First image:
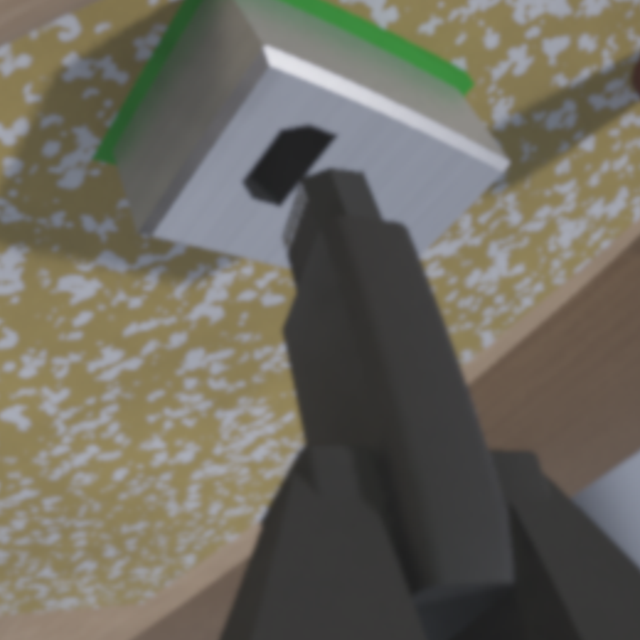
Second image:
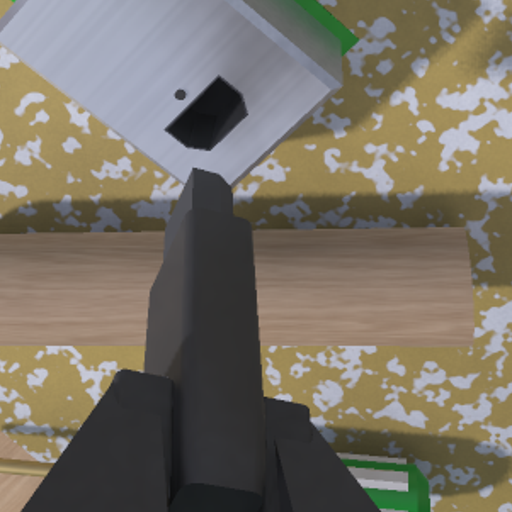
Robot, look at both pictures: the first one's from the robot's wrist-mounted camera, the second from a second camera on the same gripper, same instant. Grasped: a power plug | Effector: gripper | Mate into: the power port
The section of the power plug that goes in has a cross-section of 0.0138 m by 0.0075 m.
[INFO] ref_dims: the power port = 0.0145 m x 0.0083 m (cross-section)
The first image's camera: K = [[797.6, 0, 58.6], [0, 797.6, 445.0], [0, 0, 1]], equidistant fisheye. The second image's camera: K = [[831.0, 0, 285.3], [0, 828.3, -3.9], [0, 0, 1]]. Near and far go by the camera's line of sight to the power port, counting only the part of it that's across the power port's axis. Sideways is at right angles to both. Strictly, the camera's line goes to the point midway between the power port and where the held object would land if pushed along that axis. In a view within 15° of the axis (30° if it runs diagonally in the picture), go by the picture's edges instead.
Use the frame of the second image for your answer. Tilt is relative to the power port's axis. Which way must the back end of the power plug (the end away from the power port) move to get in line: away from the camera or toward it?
Toward it
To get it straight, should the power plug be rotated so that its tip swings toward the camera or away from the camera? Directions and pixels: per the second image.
Away from the camera
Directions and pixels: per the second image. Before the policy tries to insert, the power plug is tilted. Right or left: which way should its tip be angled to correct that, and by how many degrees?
Right, 8 degrees
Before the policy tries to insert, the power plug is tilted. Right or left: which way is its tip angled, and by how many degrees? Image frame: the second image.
Left, 8 degrees
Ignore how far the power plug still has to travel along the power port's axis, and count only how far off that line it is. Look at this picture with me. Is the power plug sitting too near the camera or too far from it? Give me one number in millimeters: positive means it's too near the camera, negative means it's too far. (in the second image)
-6.7 mm
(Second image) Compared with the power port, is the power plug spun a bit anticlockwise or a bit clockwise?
anticlockwise
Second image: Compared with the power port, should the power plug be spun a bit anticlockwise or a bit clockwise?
clockwise
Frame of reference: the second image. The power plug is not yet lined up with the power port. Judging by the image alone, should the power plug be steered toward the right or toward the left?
Toward the left
